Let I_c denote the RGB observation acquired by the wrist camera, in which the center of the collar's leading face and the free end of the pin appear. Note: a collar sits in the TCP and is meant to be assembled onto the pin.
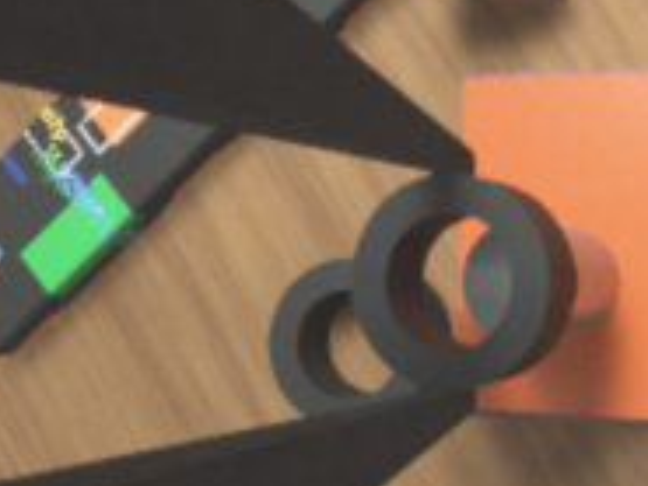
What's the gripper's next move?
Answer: Shift the collar 7.1 mm toward the viewer. Then guide it straight on.
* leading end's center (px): x=481, y=281
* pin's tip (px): x=518, y=281
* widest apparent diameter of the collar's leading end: 203 px
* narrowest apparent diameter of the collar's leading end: 184 px
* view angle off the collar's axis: 28°
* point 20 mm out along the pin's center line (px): x=465, y=281
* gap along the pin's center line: 1.3 mm
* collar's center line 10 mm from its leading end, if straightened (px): x=454, y=281
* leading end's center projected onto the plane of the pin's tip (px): x=484, y=281
